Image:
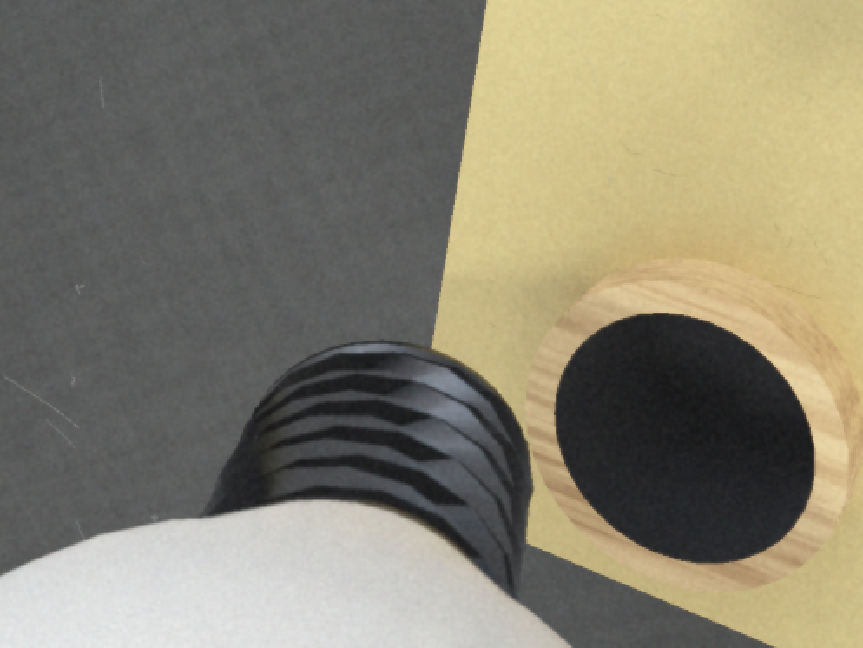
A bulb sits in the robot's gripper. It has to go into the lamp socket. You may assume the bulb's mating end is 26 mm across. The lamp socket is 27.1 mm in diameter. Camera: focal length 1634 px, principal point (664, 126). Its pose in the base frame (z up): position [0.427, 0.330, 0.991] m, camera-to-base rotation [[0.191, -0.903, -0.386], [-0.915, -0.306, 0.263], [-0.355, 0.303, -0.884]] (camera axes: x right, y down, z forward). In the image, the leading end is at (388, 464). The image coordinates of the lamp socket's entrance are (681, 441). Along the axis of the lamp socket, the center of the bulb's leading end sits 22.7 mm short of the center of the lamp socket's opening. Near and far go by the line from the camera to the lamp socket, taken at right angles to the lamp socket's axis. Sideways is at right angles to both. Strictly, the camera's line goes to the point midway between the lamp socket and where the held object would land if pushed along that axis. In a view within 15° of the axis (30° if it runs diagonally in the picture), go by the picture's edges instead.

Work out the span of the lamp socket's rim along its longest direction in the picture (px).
280

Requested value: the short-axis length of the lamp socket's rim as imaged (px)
228

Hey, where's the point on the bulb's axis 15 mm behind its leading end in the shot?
(358, 565)

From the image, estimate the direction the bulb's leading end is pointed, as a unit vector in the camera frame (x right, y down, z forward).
[0.00, -0.34, 0.94]

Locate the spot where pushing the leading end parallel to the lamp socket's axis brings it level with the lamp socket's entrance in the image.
(503, 353)

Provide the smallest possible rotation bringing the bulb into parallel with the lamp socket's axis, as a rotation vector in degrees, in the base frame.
[-21, -3, 0]

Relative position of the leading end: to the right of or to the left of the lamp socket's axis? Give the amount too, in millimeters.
18.8 mm left

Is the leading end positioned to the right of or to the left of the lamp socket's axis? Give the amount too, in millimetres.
18.8 mm left

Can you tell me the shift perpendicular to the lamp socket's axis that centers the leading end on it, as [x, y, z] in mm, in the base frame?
[-2.0, -19.8, 0.0]

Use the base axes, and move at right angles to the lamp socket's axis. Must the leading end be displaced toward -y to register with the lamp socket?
yes

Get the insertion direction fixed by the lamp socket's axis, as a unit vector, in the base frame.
[0.00, 0.00, -1.00]

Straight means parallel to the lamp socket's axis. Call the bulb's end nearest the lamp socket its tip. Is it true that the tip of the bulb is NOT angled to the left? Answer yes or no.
no
